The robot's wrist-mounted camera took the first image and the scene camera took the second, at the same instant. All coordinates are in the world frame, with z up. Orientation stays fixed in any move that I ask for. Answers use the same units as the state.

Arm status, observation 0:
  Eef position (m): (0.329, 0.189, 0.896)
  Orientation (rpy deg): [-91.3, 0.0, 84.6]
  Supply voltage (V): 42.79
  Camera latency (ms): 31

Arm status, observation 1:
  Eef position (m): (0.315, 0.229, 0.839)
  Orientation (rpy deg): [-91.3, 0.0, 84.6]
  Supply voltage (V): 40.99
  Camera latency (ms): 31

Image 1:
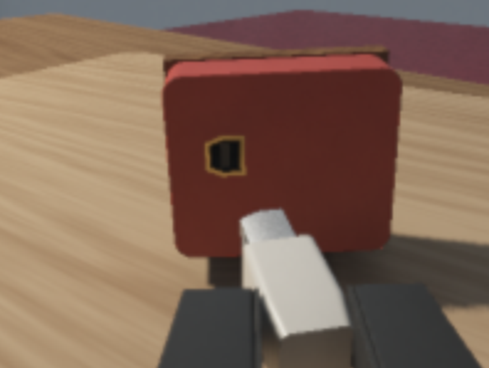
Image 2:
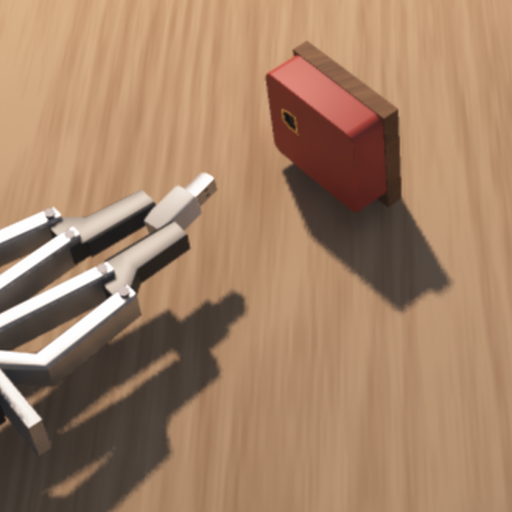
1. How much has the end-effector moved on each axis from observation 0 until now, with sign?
(-0.014, 0.040, -0.057)
